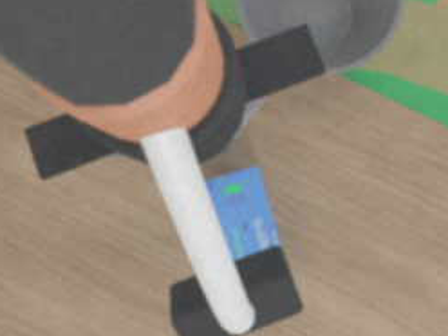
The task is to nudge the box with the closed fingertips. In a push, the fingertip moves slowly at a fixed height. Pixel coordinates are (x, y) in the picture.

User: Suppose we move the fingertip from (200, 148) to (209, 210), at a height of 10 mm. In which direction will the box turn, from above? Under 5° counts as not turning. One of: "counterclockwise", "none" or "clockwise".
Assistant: counterclockwise
